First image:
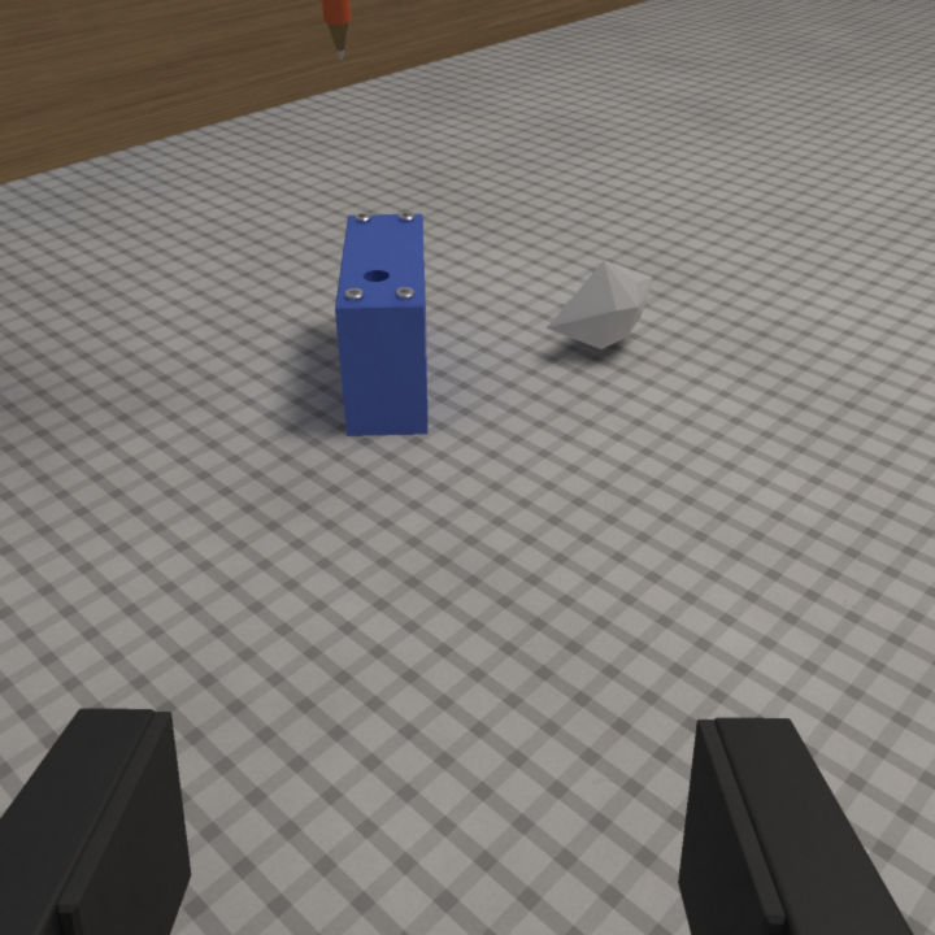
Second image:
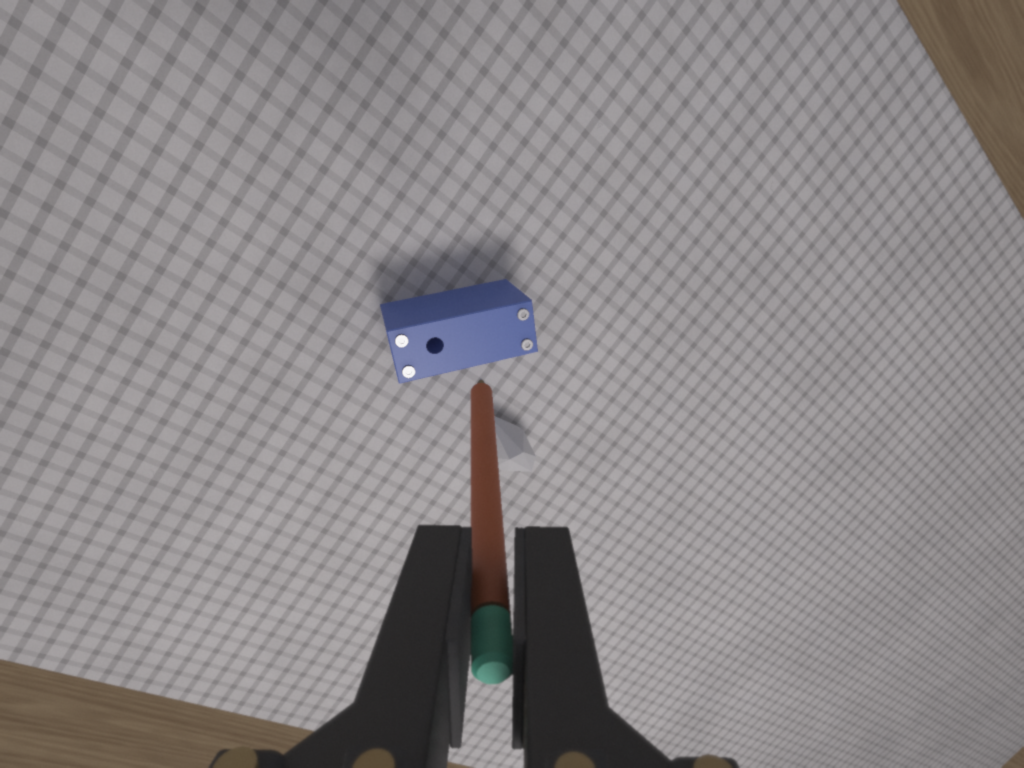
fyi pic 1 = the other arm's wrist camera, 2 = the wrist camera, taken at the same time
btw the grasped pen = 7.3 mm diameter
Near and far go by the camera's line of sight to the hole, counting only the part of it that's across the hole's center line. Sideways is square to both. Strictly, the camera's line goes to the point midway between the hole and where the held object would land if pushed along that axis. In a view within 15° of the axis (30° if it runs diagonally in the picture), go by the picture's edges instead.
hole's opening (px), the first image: (376, 275)
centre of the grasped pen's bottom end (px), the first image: (341, 58)
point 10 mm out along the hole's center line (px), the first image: (374, 245)
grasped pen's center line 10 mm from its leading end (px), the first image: (337, 22)
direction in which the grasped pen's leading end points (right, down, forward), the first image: [0.00, 0.65, 0.76]
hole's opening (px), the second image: (434, 345)
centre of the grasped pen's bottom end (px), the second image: (480, 379)
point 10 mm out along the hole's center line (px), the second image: (438, 352)
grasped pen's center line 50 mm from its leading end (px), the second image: (484, 454)
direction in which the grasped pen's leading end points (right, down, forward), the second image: [-0.07, -0.42, 0.91]
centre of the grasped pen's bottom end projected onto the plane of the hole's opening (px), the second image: (450, 328)
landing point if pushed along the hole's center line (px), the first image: (357, 264)

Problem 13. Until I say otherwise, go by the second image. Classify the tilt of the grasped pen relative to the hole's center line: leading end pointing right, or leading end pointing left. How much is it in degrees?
right, 11 degrees

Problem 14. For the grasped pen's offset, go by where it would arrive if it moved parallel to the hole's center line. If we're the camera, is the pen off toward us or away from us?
toward us

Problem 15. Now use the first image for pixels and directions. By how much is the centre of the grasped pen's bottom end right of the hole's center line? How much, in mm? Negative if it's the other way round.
-5.7

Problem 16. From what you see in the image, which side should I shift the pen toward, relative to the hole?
The right
